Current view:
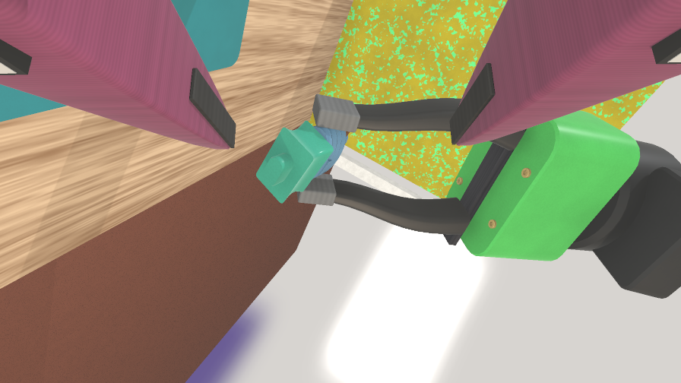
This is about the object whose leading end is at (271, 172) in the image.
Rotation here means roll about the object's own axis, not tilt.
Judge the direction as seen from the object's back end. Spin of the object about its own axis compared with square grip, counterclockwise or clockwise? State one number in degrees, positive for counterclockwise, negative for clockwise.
19.1

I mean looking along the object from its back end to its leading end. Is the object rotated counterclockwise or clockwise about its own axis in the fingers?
Counterclockwise

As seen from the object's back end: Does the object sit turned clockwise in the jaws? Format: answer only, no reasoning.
No
